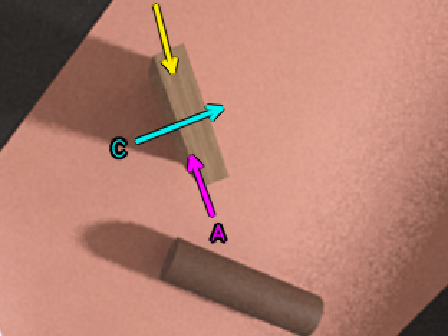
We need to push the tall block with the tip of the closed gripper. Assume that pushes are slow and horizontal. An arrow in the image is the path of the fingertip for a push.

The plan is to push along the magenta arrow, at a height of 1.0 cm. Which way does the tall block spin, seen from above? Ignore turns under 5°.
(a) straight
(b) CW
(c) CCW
a
